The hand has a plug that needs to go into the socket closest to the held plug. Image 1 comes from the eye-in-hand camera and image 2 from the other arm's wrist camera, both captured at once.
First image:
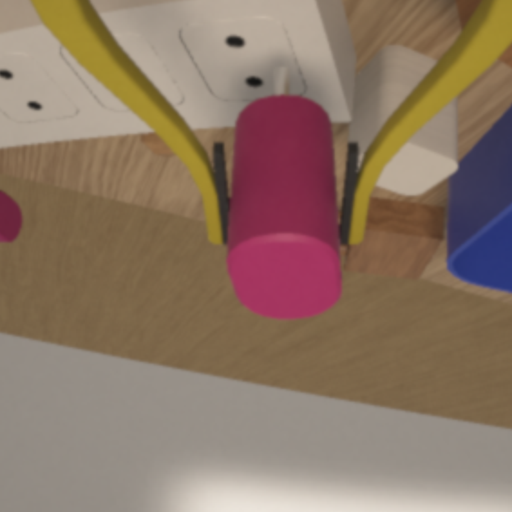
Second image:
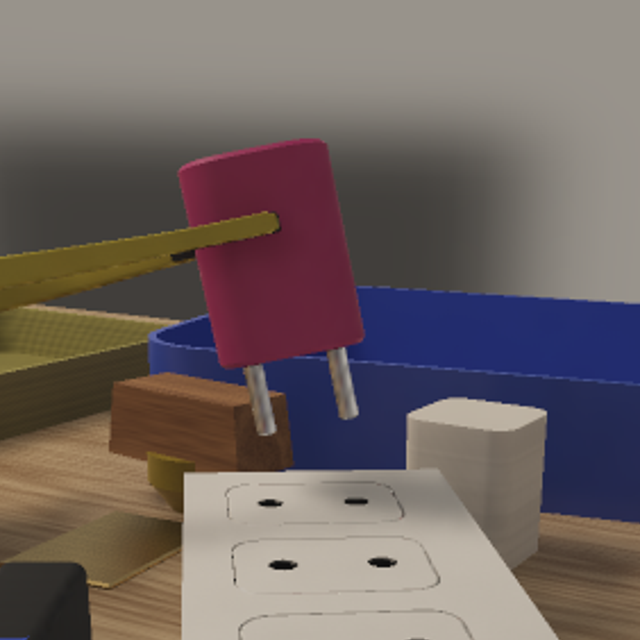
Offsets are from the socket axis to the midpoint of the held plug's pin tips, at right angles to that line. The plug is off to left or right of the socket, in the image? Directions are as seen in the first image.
Right
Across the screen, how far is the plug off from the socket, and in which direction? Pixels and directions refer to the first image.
12.8 mm to the right
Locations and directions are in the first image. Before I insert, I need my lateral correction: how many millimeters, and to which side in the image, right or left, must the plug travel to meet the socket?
12.8 mm, left
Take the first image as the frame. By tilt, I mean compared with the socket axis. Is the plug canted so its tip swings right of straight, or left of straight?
Left
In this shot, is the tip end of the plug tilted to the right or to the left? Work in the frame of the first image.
It's tilted to the left.
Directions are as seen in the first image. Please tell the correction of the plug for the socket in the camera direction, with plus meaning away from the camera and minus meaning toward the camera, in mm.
+4.8 mm
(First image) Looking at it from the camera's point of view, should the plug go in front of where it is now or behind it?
behind
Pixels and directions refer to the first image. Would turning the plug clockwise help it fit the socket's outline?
No.
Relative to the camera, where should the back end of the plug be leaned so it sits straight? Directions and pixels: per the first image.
Away from the camera
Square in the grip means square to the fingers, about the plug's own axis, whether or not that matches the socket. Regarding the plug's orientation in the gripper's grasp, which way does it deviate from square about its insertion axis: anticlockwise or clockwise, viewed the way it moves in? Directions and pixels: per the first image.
Anticlockwise
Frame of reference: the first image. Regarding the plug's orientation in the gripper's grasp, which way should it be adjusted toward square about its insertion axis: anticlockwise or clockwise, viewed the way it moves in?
Clockwise
